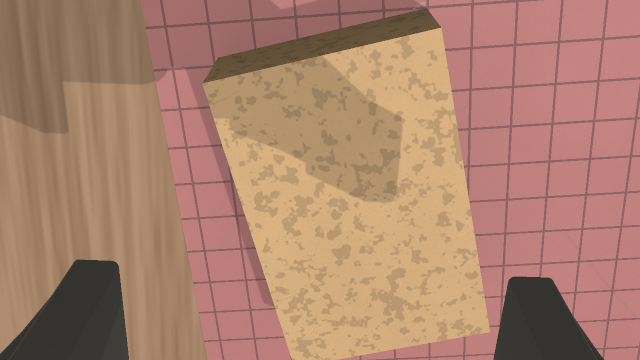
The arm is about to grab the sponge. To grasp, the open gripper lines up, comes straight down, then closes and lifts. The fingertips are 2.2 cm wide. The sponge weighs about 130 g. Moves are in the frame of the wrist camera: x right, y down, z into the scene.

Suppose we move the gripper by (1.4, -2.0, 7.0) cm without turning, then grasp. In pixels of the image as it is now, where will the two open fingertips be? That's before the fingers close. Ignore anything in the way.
(237, 202) and (481, 211)

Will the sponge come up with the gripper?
Yes

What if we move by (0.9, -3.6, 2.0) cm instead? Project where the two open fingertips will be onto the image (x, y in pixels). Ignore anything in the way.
(187, 141) and (511, 153)

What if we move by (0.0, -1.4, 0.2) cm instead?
(127, 244) and (496, 259)
